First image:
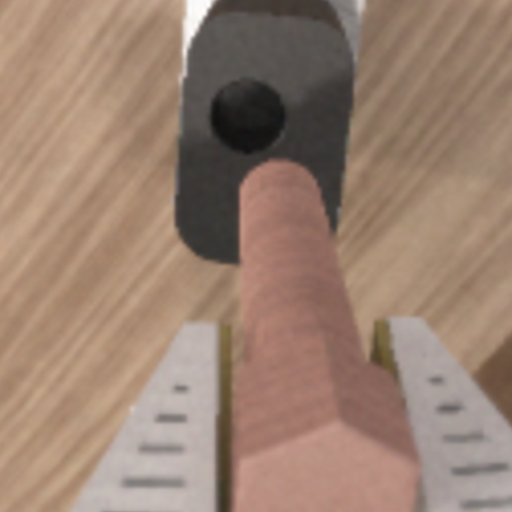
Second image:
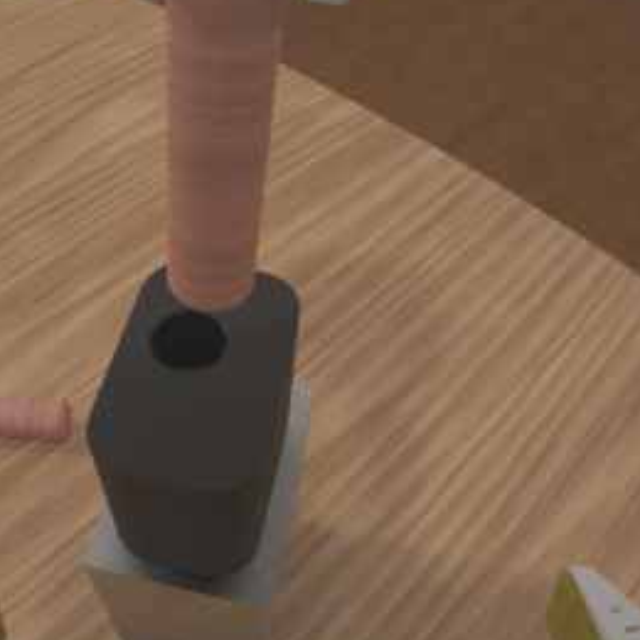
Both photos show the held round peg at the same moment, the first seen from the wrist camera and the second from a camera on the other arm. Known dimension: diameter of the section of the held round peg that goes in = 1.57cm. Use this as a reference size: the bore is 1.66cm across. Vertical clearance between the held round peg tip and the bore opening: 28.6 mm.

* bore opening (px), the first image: (248, 118)
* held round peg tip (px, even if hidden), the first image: (279, 196)
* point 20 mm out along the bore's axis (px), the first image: (244, 143)
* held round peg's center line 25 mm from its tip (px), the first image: (286, 244)
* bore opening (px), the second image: (188, 338)
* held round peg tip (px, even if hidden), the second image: (210, 283)
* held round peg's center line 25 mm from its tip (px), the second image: (215, 180)
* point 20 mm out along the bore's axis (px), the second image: (183, 277)
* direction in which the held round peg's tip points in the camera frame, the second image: [-0.05, 0.59, 0.80]
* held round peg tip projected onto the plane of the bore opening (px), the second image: (214, 372)
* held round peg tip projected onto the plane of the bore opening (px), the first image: (279, 154)

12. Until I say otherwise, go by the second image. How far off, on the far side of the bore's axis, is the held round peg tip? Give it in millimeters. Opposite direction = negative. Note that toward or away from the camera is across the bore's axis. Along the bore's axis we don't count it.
-10

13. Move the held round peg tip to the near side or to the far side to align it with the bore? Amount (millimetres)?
10 mm to the far side

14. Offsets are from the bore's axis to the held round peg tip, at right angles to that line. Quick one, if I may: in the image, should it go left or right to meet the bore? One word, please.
left

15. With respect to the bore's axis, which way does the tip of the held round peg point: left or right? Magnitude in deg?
3° left

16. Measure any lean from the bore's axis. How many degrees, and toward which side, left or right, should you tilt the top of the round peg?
3 degrees, left
